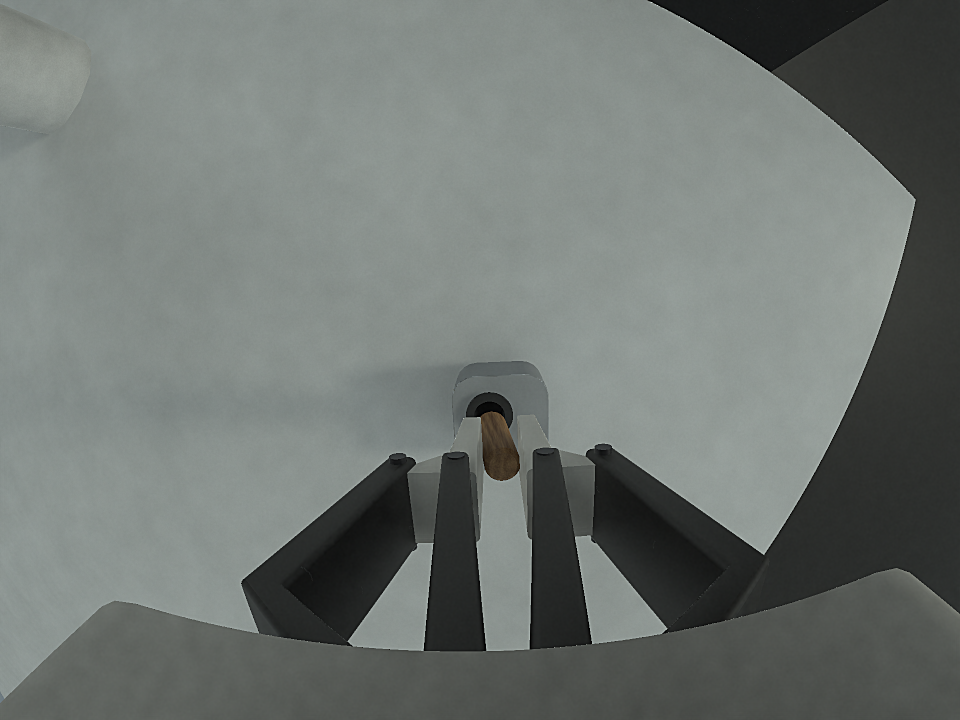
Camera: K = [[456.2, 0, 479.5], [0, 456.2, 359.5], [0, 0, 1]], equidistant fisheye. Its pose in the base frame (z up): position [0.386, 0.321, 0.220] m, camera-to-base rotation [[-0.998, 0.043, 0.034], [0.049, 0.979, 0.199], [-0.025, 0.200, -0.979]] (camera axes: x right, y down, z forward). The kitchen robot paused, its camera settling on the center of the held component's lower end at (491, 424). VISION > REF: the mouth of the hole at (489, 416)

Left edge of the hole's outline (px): (474, 416)
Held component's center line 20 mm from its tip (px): (496, 441)
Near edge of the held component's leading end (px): (491, 414)
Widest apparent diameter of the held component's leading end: 22 px
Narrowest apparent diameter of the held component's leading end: 21 px
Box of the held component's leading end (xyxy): [479, 414, 502, 435]
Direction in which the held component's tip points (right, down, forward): [-0.07, -0.19, 0.98]
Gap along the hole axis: 9.4 mm
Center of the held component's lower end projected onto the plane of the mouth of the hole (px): (491, 417)
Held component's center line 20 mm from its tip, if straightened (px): (491, 442)
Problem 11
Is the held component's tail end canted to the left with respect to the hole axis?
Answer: No
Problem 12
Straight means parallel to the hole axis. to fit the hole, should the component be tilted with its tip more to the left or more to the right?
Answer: right
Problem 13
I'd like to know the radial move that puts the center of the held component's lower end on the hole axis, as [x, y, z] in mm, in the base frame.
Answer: [0.7, -0.5, 0.0]
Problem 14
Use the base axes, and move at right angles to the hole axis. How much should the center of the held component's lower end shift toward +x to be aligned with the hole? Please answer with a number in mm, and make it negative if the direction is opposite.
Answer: 0.7
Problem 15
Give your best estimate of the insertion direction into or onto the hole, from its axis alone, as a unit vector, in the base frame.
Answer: [0.00, 0.00, -1.00]
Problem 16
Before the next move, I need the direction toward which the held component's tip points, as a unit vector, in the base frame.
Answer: [0.10, 0.01, -1.00]
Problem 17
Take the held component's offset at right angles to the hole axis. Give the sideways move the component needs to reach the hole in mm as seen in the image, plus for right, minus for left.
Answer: -0.7 mm
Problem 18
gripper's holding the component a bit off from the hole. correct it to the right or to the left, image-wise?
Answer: to the left
